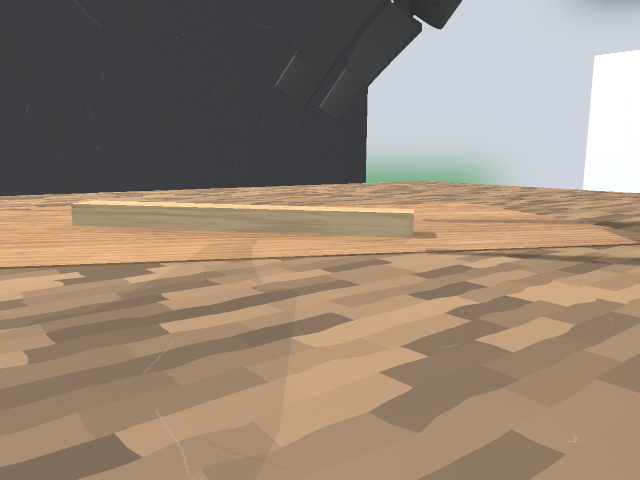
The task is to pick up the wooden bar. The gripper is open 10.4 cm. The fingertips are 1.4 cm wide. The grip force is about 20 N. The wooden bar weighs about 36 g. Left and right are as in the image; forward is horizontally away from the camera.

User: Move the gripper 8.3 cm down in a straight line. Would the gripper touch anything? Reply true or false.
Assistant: true
